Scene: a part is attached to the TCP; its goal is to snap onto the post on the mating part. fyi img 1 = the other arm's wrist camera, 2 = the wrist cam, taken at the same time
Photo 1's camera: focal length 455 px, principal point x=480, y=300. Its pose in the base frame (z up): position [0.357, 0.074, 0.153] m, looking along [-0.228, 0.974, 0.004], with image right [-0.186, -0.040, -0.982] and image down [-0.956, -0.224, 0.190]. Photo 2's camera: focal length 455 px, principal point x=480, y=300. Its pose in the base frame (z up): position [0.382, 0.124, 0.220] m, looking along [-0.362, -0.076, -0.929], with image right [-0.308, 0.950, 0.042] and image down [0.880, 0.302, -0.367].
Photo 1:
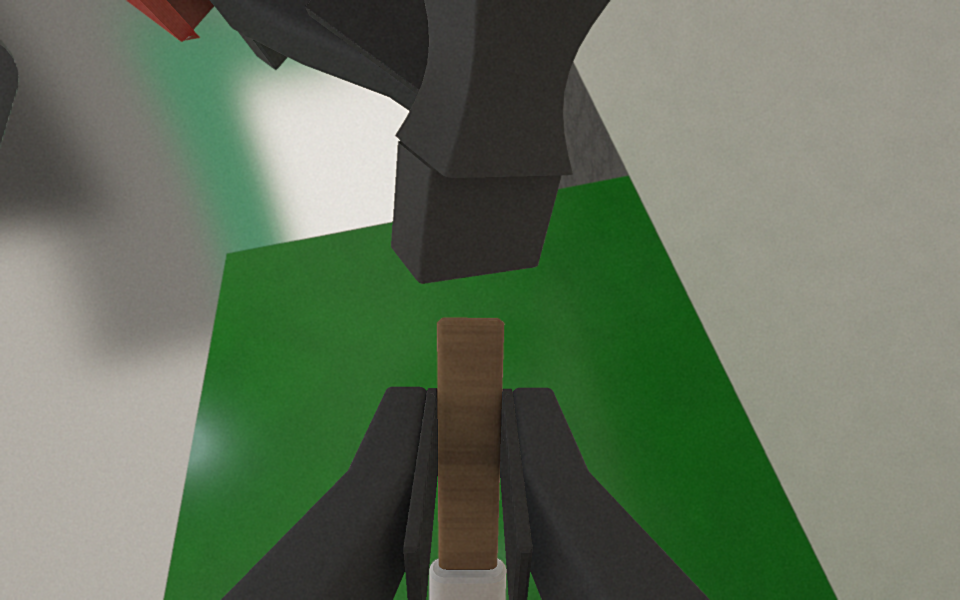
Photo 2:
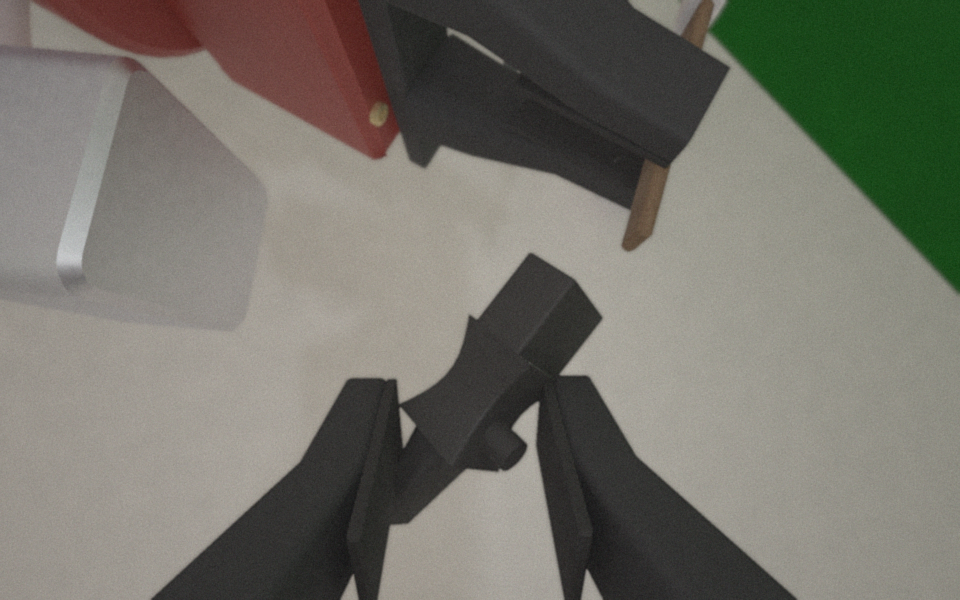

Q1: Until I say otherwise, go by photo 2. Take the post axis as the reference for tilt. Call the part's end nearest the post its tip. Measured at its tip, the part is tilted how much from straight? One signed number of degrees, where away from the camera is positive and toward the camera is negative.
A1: -5°

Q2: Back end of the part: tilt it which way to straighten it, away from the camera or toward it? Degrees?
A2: Toward the camera, 5°

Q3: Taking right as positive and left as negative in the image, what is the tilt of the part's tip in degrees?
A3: 21°

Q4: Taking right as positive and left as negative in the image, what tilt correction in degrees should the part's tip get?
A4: -21°

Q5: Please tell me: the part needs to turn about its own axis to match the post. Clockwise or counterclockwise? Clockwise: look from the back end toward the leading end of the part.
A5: Clockwise

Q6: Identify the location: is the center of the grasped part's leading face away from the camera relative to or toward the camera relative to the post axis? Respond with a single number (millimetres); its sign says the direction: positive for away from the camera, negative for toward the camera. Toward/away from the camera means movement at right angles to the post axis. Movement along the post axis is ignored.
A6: -2

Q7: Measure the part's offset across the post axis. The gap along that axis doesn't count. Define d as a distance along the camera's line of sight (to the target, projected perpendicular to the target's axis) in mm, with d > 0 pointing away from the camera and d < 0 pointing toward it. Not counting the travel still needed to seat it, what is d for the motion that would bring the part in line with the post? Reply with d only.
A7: 2

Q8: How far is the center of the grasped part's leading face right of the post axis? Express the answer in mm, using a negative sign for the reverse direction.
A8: -8

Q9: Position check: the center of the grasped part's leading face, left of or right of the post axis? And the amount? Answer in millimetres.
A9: 8 mm left

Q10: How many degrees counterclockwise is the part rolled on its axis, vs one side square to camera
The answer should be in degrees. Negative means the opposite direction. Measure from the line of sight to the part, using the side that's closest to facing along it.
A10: 28
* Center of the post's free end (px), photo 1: x=470, y=318
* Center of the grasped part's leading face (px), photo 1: x=465, y=257
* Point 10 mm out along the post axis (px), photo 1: x=471, y=252
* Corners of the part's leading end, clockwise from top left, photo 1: x=389, y=247, x=501, y=235, x=539, y=268, x=418, y=286
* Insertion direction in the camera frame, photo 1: [-0.02, 0.97, 0.22]
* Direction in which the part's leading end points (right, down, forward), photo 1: [-0.16, 0.83, 0.54]
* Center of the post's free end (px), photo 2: x=634, y=244
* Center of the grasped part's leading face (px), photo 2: x=569, y=286
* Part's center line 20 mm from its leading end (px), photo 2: x=492, y=384
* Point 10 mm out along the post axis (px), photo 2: x=619, y=300
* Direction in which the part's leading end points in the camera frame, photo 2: [0.61, -0.79, 0.00]
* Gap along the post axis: 10 mm
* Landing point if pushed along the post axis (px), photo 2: x=586, y=227
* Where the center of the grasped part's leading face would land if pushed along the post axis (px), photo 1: x=465, y=335
